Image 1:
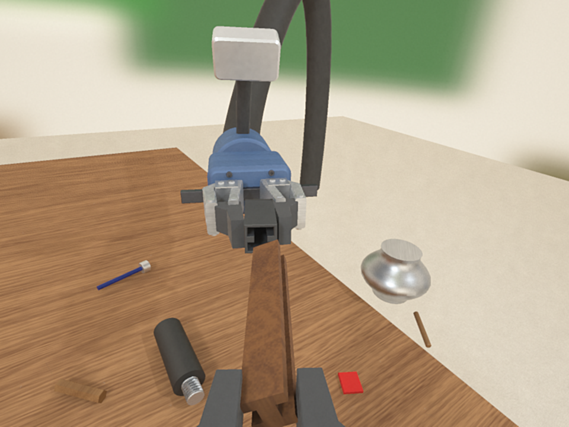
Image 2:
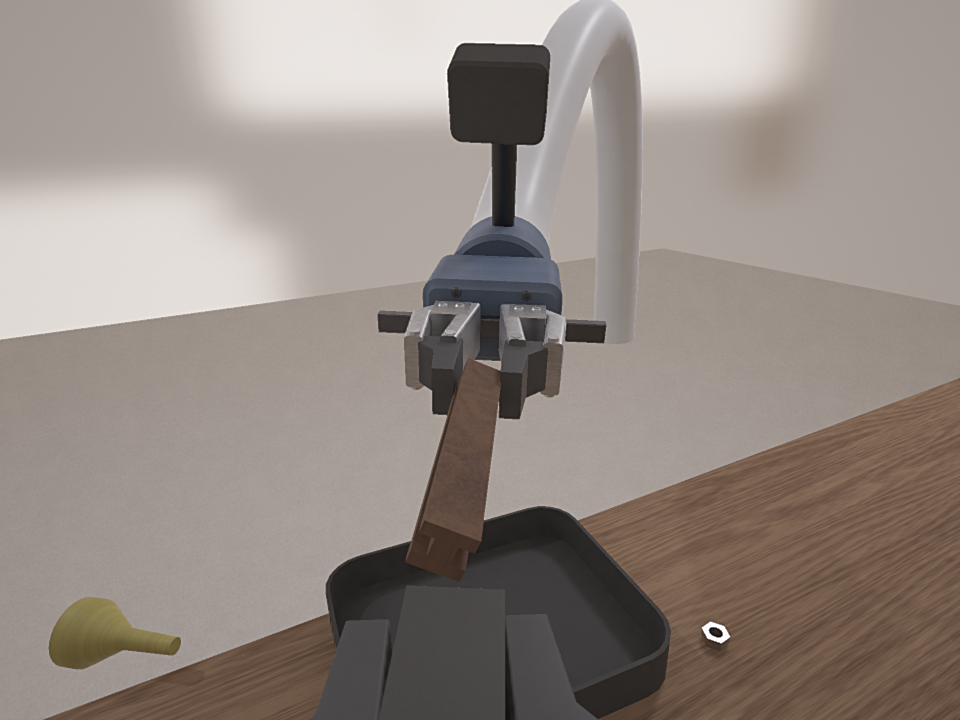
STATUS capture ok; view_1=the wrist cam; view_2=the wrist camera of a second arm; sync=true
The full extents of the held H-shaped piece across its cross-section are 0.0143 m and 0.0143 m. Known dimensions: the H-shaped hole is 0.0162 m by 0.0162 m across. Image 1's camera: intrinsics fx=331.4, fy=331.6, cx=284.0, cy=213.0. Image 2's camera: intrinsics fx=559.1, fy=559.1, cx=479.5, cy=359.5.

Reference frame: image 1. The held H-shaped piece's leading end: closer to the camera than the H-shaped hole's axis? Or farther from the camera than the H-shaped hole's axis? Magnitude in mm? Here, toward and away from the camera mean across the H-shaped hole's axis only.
0.5 mm closer
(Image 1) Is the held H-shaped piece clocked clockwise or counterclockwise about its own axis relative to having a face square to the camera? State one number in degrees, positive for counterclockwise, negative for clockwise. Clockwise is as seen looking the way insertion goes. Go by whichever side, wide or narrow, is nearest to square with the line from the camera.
21
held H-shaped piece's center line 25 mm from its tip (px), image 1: (269, 280)
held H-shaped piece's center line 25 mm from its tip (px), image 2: (455, 487)
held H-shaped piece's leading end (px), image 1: (270, 254)
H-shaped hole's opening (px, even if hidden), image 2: (455, 621)
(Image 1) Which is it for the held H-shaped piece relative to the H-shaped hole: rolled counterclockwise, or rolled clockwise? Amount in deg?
21° counterclockwise
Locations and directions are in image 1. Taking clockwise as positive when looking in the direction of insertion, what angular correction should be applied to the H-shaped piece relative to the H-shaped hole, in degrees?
21°
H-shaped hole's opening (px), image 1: (260, 239)
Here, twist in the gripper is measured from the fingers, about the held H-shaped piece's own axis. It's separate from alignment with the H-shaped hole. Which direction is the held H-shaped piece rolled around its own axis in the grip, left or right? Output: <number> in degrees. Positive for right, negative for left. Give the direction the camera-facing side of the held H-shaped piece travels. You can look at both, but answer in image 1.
-21
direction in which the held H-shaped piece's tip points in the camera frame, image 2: [-0.09, 0.41, -0.91]
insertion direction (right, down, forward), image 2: [-0.04, 0.41, -0.91]
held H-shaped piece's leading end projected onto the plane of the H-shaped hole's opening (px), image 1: (268, 237)
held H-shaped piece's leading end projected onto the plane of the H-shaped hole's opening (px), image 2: (433, 617)
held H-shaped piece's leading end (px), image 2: (442, 552)
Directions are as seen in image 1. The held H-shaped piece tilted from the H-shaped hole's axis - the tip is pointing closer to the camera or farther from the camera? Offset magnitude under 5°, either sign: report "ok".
ok
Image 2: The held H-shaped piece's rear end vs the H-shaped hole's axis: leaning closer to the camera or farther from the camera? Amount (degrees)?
0°
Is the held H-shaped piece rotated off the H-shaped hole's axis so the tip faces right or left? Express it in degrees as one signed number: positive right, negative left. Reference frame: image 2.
-3
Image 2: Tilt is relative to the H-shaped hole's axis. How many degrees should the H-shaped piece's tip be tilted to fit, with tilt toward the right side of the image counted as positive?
3°
